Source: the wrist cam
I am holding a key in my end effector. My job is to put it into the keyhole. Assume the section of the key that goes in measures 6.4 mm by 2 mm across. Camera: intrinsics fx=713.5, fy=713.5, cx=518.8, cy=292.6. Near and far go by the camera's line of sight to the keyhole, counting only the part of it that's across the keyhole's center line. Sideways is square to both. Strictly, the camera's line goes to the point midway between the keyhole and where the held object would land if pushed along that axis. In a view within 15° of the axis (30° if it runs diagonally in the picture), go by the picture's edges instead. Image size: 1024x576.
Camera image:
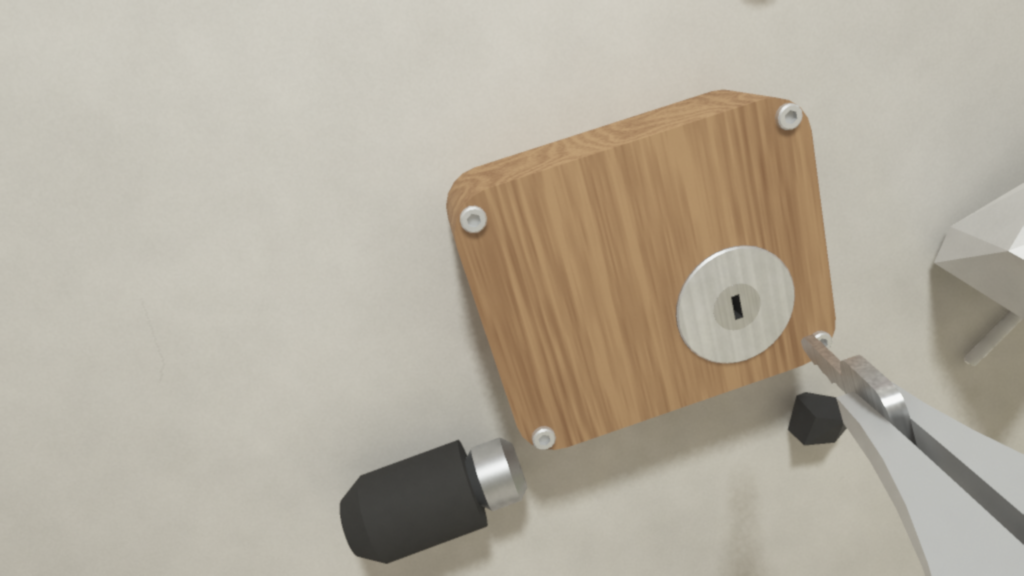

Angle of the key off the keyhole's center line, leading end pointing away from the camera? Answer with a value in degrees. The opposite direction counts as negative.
8
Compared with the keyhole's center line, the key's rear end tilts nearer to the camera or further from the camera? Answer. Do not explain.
nearer
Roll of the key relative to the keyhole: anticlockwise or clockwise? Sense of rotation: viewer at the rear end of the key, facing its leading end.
anticlockwise
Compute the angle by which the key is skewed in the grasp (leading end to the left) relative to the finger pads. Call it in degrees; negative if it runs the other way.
0
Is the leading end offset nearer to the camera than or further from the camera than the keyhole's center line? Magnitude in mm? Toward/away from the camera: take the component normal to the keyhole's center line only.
further, 2.4 mm
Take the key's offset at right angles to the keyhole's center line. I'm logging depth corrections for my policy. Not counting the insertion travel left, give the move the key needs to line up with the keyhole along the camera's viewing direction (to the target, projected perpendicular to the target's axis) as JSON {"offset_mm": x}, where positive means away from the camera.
{"offset_mm": -2.4}
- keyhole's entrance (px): (737, 307)
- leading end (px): (806, 343)
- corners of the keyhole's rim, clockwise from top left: (730, 296), (739, 293), (743, 317), (735, 320)
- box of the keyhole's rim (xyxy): [730, 293, 743, 320]
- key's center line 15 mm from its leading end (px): (835, 372)
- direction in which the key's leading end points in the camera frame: [0.00, -0.32, 0.95]
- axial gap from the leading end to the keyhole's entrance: 25.3 mm
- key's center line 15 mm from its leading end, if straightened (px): (847, 373)
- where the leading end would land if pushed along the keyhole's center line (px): (751, 302)
